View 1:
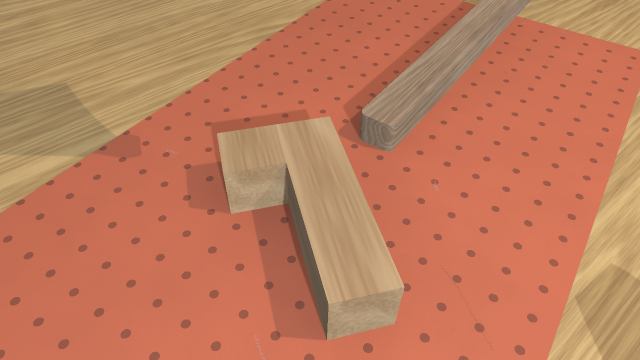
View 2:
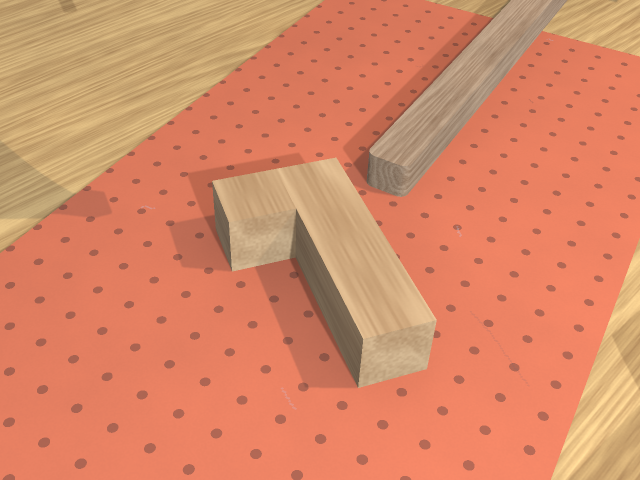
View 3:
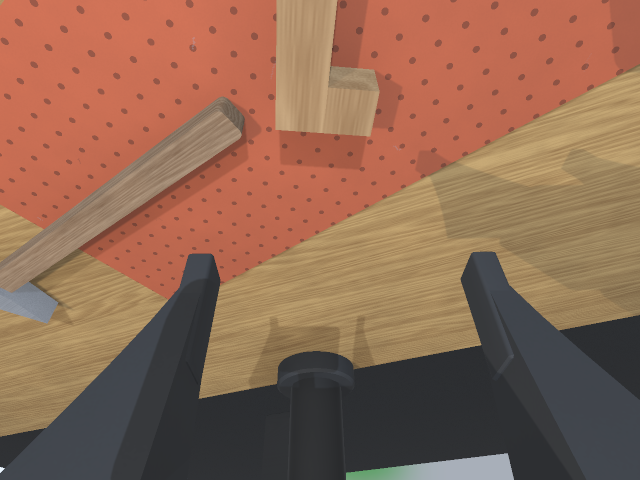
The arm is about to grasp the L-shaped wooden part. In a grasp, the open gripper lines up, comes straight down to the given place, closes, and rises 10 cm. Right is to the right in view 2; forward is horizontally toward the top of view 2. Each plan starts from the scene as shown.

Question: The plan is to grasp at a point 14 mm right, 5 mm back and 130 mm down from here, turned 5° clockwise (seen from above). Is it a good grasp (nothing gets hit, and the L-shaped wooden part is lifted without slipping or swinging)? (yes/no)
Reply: yes

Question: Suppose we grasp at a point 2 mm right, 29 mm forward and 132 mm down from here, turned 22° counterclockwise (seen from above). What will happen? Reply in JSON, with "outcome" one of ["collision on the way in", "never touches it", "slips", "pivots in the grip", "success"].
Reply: {"outcome": "collision on the way in"}

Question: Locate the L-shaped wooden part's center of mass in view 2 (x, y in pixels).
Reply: (325, 252)

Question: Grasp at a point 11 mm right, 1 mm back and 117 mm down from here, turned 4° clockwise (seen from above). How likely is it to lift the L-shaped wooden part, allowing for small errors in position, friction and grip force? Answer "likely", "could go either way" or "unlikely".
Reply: could go either way

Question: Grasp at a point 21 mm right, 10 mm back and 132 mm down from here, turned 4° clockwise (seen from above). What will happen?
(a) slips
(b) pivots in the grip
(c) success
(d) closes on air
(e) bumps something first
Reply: c

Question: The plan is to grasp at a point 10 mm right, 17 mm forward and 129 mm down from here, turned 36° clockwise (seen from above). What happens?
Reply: A finger hits the L-shaped wooden part on the way in.
